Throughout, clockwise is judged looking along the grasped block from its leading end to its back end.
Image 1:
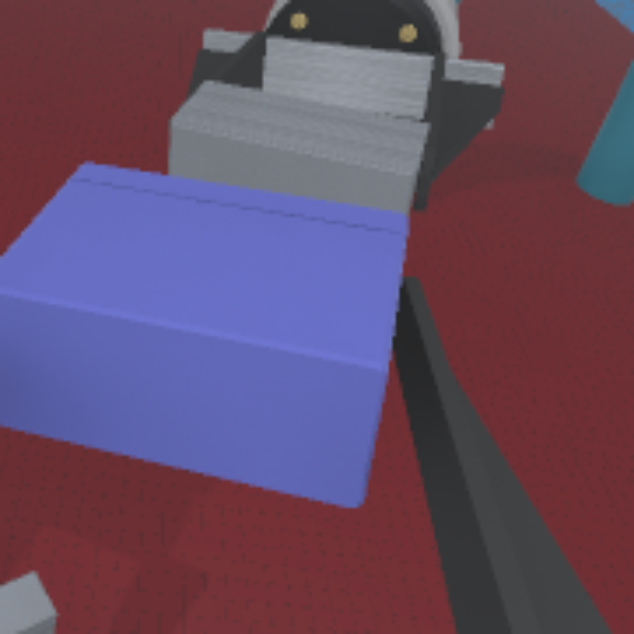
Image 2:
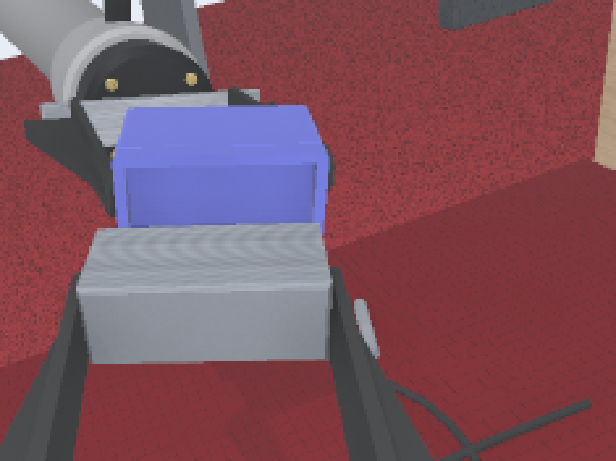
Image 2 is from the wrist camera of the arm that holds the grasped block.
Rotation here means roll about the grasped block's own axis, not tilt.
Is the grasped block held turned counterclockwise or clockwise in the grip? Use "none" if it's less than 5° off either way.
none
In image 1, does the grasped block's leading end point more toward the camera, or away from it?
Toward
